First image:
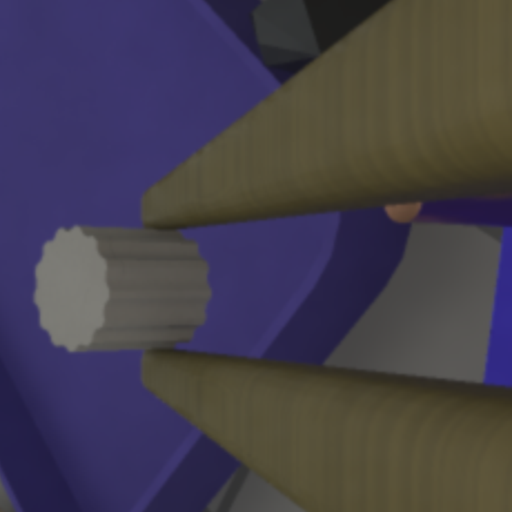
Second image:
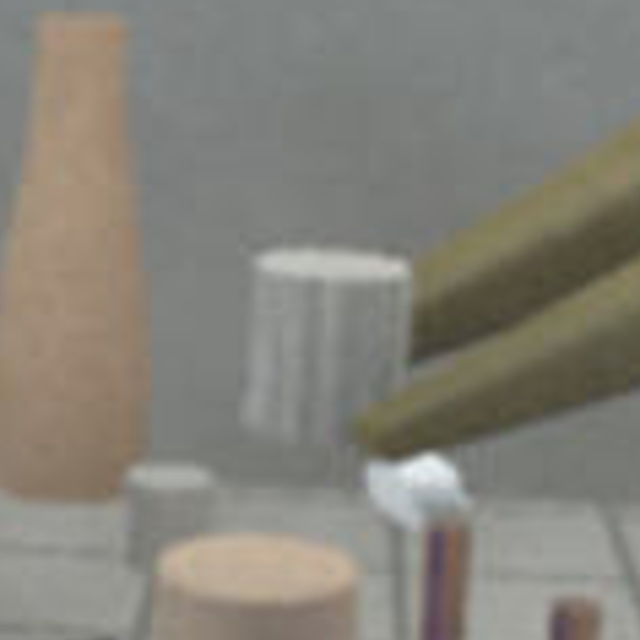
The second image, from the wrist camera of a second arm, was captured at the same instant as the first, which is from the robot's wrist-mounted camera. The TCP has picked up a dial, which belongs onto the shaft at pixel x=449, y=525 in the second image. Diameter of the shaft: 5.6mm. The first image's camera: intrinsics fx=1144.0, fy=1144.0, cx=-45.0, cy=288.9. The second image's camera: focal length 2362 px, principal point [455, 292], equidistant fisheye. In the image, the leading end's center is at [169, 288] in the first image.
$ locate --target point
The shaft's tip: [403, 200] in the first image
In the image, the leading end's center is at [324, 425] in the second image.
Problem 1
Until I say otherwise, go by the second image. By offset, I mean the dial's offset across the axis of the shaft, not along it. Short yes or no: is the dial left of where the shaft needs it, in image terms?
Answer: Yes
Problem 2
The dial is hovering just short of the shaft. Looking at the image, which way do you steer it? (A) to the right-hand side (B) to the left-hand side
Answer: A
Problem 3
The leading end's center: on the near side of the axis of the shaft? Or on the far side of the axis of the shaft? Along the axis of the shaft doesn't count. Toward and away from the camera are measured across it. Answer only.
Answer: near side
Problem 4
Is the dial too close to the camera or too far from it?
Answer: Too close
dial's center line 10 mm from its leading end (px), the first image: [113, 288]
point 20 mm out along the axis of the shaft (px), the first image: [294, 194]
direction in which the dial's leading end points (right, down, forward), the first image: [0.86, 0.00, 0.51]
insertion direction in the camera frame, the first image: [0.86, 0.00, 0.51]
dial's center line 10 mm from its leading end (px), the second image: [329, 333]
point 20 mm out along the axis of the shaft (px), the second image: [459, 360]
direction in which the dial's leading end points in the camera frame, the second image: [-0.06, 0.98, 0.19]
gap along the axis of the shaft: 17.3 mm
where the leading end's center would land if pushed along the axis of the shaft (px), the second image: [316, 579]
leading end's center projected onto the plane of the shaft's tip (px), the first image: [258, 288]
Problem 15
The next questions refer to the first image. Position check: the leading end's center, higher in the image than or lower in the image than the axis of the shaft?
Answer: lower
